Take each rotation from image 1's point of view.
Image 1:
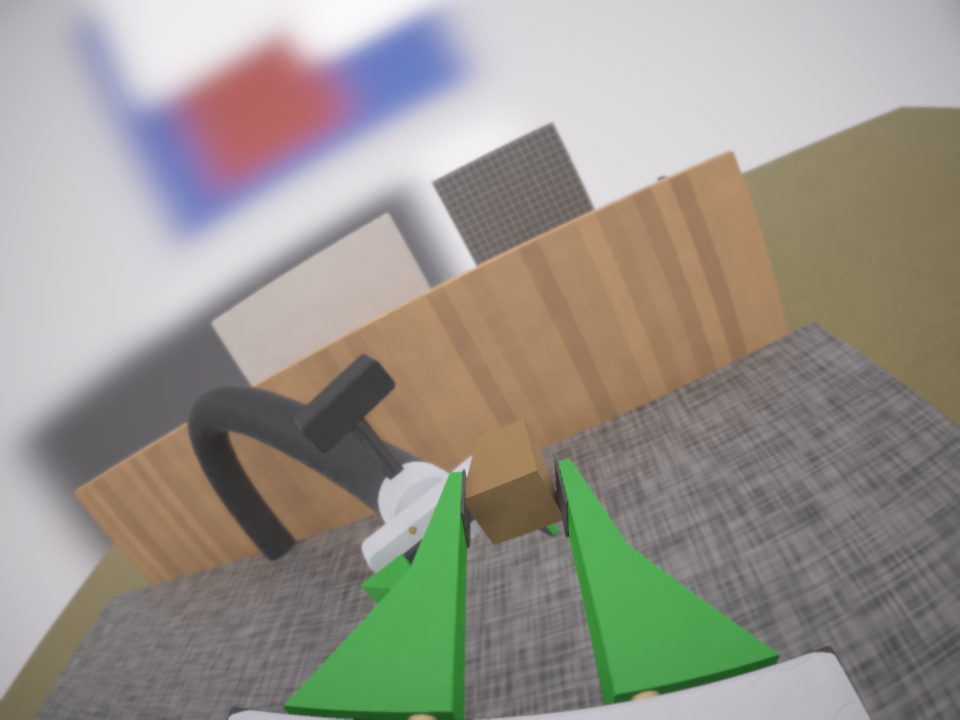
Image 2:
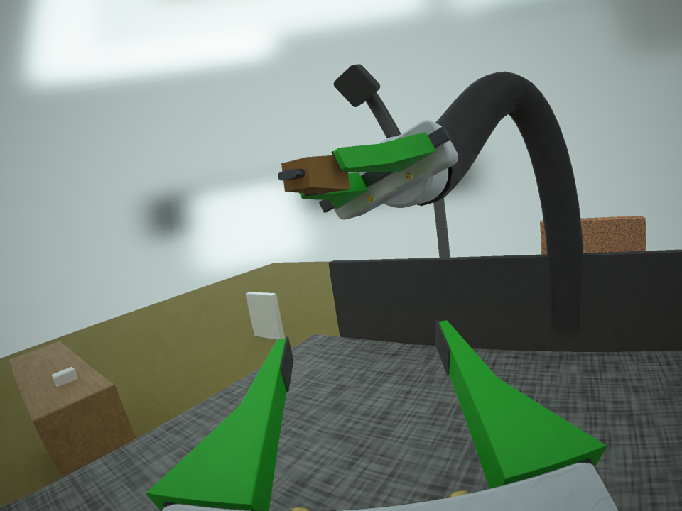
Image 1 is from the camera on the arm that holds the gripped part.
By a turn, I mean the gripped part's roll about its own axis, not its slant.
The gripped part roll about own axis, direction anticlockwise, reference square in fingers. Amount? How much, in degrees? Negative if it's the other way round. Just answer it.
+20.7
